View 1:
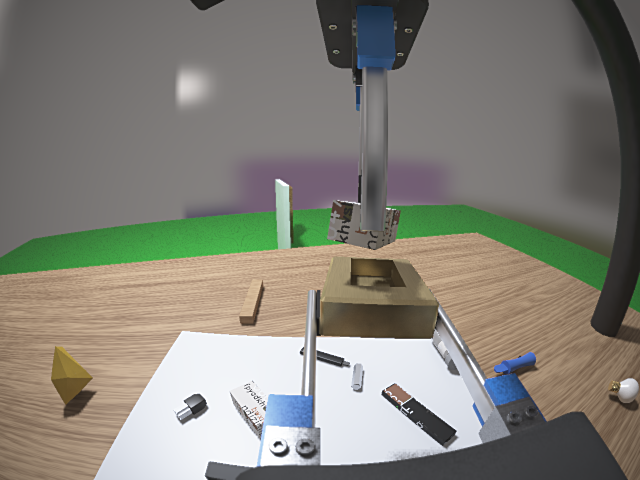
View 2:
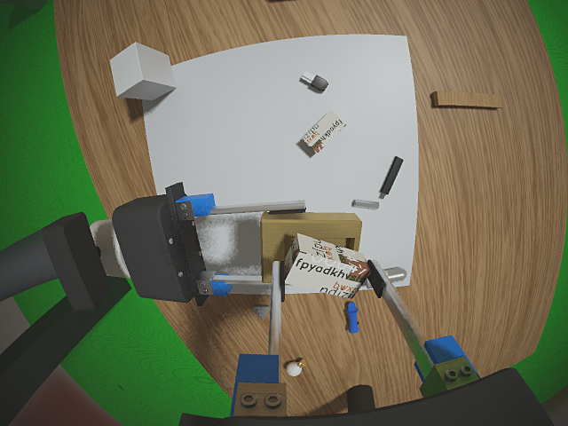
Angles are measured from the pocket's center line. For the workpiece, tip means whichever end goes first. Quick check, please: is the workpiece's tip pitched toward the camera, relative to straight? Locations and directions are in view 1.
Yes
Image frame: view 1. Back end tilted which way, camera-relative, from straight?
Away from the camera.
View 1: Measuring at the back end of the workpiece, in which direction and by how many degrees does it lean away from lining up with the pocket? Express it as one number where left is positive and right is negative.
-7°
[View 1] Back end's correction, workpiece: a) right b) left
b
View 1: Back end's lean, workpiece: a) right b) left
a
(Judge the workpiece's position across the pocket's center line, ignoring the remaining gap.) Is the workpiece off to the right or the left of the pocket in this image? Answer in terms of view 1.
The left
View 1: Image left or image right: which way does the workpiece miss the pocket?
Image left
